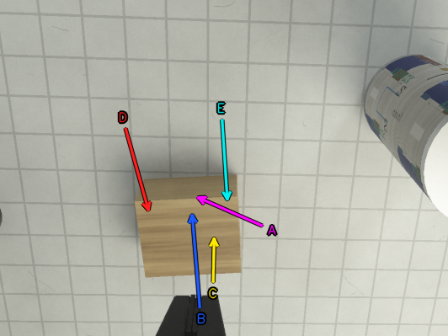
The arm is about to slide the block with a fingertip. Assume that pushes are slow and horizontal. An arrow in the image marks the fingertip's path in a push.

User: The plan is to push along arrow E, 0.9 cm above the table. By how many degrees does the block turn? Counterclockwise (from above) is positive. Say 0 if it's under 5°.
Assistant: -19

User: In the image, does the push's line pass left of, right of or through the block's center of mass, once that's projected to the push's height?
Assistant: Right of it

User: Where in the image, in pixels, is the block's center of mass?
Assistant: [192, 225]

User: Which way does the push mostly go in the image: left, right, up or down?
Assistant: down

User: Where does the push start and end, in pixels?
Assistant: From [222, 120] to [227, 199]
